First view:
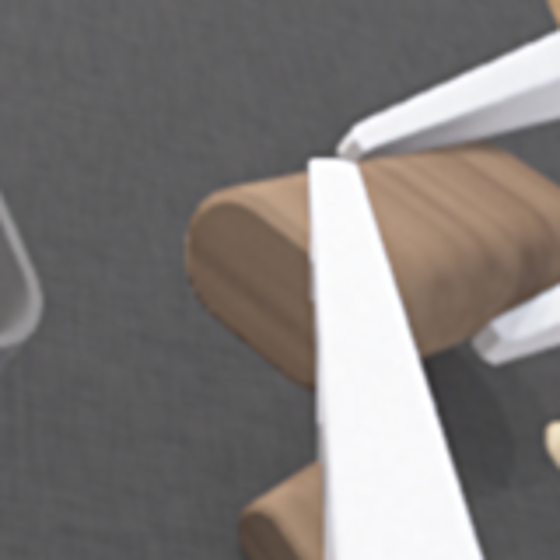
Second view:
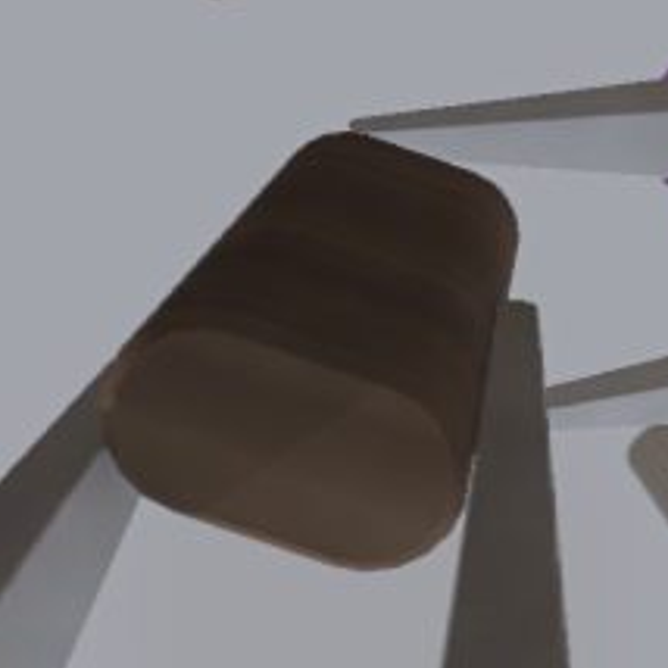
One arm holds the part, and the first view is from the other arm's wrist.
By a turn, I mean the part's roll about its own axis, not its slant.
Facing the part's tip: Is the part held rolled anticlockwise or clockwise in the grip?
Anticlockwise
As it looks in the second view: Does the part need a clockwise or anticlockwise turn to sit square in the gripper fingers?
Anticlockwise
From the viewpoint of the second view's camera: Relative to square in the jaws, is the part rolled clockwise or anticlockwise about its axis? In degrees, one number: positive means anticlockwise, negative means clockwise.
-20
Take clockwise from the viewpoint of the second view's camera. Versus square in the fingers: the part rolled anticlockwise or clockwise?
Clockwise
